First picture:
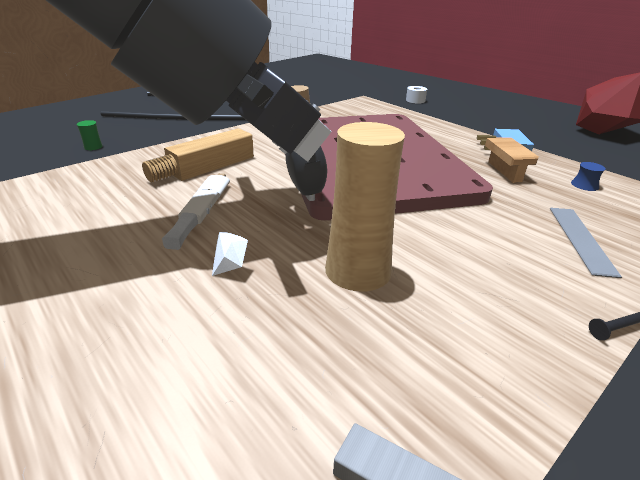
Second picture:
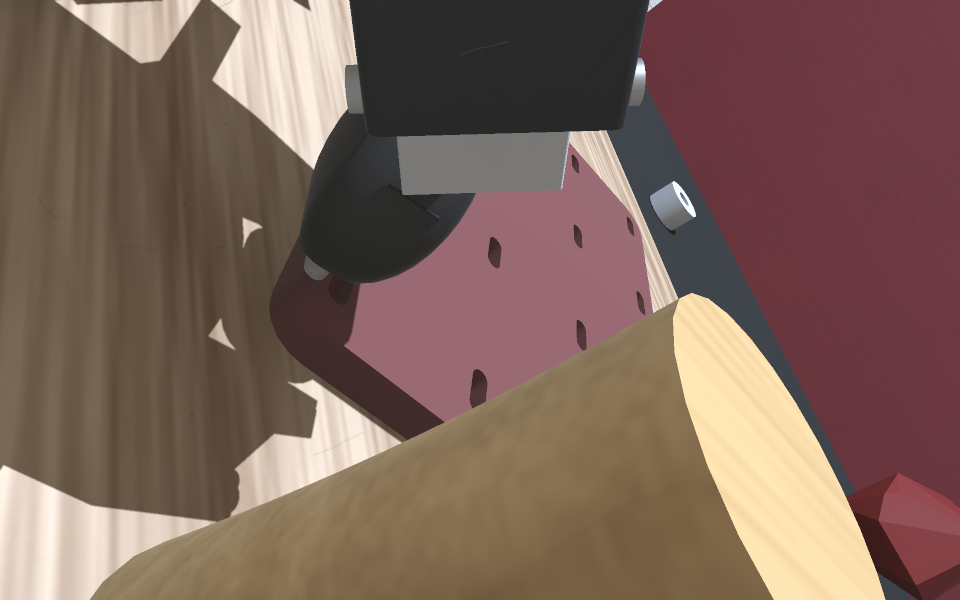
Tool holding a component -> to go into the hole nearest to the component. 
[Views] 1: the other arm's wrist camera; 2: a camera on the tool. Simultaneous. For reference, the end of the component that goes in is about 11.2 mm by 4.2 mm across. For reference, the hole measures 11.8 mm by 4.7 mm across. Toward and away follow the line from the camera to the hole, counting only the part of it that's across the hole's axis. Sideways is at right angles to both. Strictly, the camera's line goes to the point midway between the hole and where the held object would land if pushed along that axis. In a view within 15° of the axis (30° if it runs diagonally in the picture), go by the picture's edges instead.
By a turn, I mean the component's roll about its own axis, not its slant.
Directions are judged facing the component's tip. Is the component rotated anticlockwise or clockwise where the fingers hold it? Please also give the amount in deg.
0°
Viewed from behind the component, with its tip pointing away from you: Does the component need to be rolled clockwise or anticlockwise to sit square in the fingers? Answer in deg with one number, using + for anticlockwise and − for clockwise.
0
